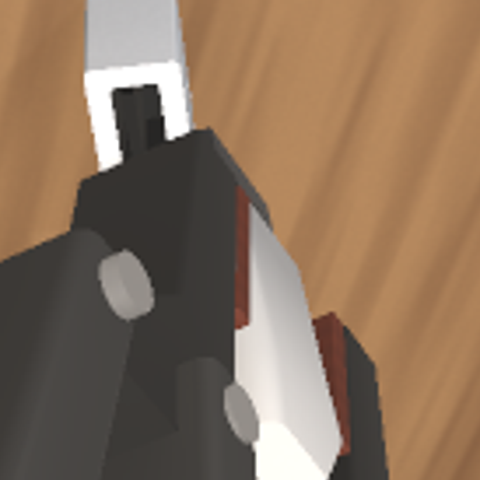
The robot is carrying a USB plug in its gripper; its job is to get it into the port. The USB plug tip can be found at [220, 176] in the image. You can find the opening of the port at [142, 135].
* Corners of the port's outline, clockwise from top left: [109, 88], [158, 83], [173, 179], [126, 184]
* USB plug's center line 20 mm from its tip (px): [245, 296]
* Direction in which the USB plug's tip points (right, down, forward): [-0.14, -0.56, 0.82]
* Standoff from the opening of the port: 9.6 mm
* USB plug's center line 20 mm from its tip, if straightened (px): [230, 305]
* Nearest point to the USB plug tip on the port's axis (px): [143, 189]
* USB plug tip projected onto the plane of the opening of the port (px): [215, 122]
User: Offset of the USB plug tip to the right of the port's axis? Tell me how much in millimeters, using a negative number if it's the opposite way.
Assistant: +7.9
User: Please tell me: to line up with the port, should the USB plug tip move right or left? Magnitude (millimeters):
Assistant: Left, 7.9 mm
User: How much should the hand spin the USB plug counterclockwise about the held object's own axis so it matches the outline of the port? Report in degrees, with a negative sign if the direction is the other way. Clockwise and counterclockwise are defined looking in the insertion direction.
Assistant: -24
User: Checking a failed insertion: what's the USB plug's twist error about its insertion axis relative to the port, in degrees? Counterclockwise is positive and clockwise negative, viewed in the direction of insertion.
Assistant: 24°
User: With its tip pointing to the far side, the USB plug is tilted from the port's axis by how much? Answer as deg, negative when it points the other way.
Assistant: +3
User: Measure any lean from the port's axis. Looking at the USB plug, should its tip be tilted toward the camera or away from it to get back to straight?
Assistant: toward
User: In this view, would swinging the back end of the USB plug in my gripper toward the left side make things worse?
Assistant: No
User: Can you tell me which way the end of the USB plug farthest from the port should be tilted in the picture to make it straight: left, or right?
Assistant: Left
